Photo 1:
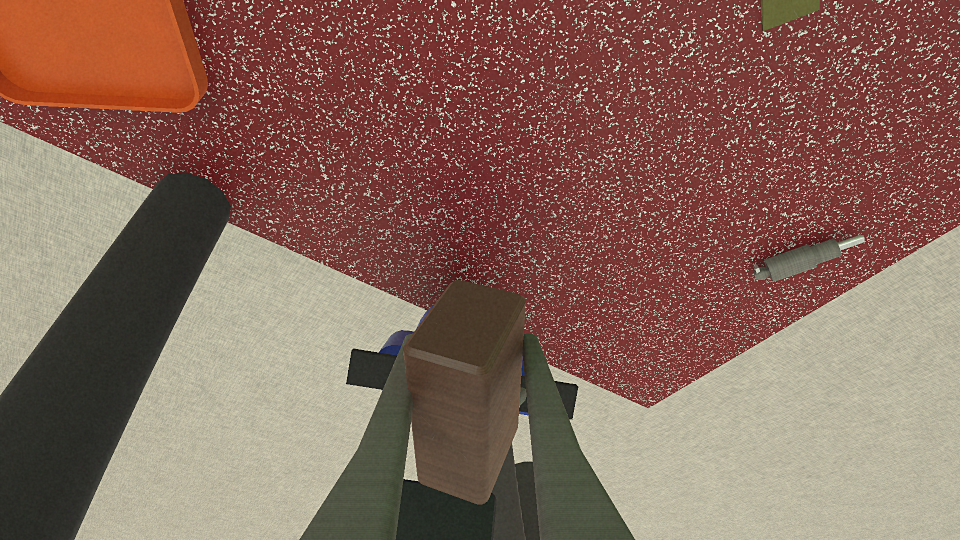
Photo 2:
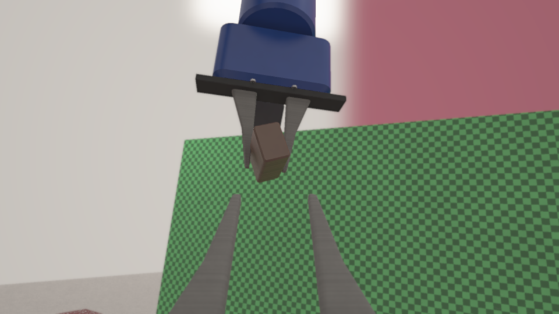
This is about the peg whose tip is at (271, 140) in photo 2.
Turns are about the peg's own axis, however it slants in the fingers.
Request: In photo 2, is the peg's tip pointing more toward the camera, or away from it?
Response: Toward

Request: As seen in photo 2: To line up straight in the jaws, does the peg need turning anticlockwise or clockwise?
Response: Clockwise

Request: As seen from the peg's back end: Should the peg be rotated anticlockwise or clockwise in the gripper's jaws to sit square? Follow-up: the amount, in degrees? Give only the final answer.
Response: Anticlockwise, 21 degrees

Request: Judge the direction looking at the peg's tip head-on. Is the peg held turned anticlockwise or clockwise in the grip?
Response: Anticlockwise
